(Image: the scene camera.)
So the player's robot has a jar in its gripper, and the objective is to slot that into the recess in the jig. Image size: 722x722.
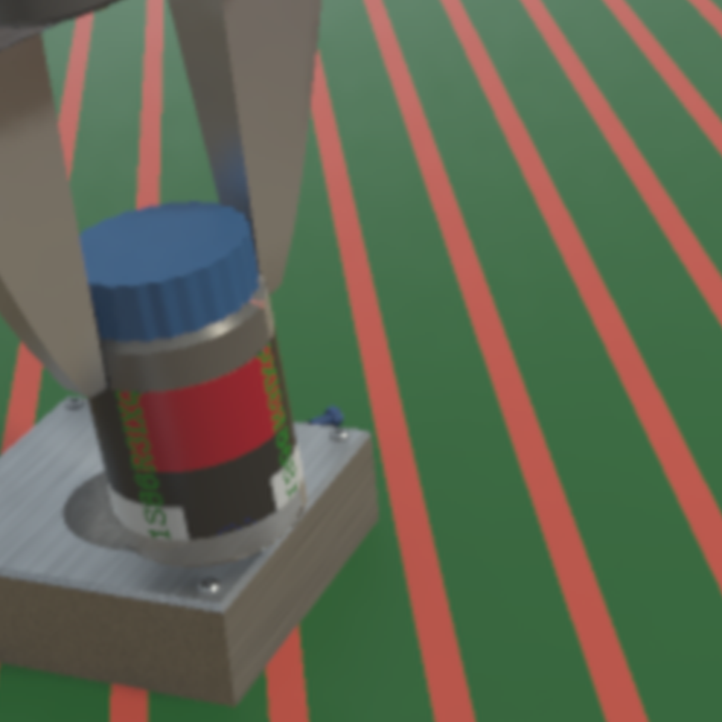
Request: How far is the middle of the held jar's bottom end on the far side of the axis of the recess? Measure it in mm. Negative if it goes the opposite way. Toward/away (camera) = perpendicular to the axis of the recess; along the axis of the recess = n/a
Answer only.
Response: -22
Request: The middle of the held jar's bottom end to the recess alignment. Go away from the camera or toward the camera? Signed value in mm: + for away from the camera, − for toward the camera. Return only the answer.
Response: +22
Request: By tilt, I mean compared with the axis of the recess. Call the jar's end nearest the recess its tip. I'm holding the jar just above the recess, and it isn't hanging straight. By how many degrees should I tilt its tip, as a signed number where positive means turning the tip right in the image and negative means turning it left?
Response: -4°
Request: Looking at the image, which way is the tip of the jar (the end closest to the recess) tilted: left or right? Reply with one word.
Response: right
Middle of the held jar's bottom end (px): [214, 517]
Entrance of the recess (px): [160, 501]
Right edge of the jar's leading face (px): [298, 501]
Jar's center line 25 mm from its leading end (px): [191, 414]
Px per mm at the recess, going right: 4.5
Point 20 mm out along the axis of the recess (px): [149, 419]
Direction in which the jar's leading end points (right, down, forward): [0.19, 0.90, 0.39]
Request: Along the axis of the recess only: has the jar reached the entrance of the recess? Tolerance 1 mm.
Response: No
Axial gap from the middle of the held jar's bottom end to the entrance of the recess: 6 mm
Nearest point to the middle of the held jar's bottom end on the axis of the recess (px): [156, 475]
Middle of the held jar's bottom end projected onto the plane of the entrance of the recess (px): [217, 544]
